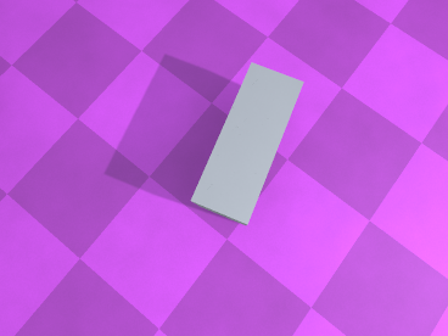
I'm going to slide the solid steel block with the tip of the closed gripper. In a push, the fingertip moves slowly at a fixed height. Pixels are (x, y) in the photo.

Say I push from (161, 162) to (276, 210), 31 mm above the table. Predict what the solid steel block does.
It slides, and turns counterclockwise by about 55° (seen from above).
